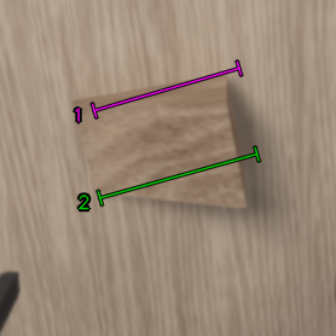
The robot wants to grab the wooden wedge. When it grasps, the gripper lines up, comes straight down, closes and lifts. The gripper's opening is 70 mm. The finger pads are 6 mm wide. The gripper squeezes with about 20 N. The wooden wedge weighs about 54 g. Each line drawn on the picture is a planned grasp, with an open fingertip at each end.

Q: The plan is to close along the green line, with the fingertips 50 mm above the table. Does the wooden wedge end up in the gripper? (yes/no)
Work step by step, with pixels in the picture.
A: Open fingertips: (100, 198) and (256, 154)
Way in: clear.
Between the pads: nothing. They close 8 mm short of it.
Answer: no
